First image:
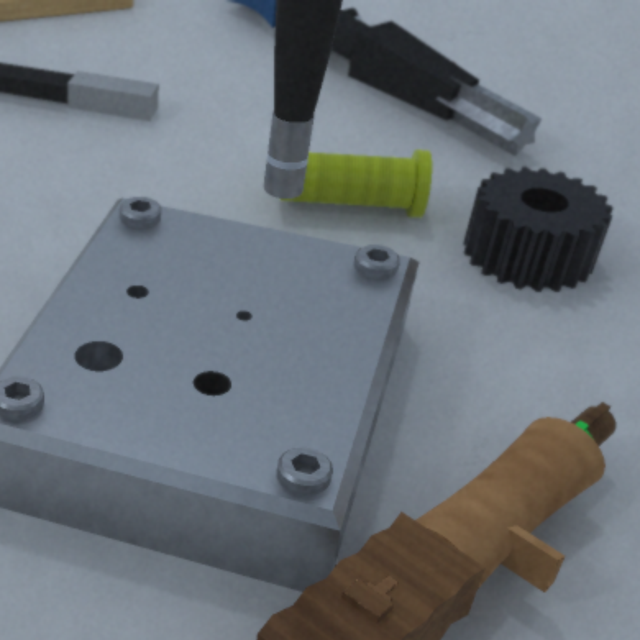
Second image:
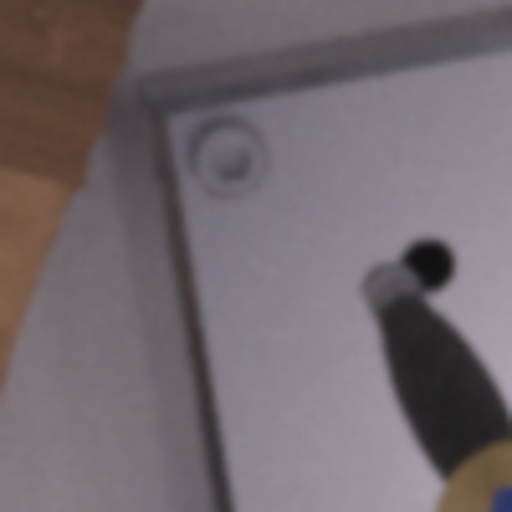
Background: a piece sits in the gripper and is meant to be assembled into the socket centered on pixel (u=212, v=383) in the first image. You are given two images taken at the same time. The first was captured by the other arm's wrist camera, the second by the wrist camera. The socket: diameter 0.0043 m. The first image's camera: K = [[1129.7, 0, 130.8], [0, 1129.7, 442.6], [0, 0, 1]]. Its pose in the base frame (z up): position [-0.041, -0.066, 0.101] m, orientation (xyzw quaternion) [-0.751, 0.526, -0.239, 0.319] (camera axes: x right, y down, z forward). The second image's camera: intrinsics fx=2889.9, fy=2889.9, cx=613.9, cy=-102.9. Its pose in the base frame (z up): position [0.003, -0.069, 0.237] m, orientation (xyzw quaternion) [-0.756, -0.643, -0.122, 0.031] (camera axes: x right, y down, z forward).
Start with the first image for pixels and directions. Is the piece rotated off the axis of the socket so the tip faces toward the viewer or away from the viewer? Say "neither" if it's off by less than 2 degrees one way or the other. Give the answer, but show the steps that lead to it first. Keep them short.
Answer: Tip at (282, 189)
10 mm back along its center line: (297, 89)
If it were straight, that would be at (295, 91)
The difference has a component of 2.4 px away from the viewer
At about 4.95 px/mm, that's 2.4 / 4.95 = 0.5 mm
Its tail end leans asin(0.5 / 10) = 3° that way, so its tip points toward the viewer
Answer: Toward

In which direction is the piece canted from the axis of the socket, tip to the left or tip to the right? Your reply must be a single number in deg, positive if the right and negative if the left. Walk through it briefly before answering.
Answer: Tip at (282, 189)
10 mm back along its center line: (297, 89)
If it were straight, that would be at (295, 91)
The difference has a component of 1.1 px to the right
At about 11.14 px/mm, that's 1.1 / 11.14 = 0.1 mm
Its tail end leans asin(0.1 / 10) = 1° that way, so its tip points to the left
Answer: -1

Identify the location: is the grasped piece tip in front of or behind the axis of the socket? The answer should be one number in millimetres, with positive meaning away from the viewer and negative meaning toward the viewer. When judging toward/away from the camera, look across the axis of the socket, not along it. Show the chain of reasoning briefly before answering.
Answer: The first image: tip at (282, 189), socket at (212, 383)
The second image: tip at (388, 286), socket at (427, 266)
Let g be the gap along the axis, d the offset away from the first image's camera, and s the offset to the right in the first image
s ≈ 5.2 mm
In the first image it looks 19.1 mm out along the axis: 0.77 g + 0.64 d - 0.02 s = 19.1
In the second image it looks -0.4 mm out along the axis: 0.28 g + 0.93 d - 0.22 s = -0.4
Solving: g = 32.4 mm, d = -8.9 mm
Answer: -8.9
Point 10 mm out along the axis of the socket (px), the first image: (218, 317)
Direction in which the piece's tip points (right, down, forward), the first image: [-0.04, 0.76, 0.65]
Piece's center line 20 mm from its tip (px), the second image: (438, 380)
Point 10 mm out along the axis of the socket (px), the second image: (449, 296)
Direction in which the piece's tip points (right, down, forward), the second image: [-0.23, -0.16, 0.96]
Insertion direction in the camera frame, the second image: [-0.22, -0.11, 0.97]
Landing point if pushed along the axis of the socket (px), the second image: (327, 188)
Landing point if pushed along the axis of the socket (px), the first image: (250, 437)

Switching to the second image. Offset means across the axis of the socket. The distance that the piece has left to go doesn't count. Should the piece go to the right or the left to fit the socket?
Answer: It should go to the right.

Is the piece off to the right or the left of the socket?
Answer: It's off to the left.
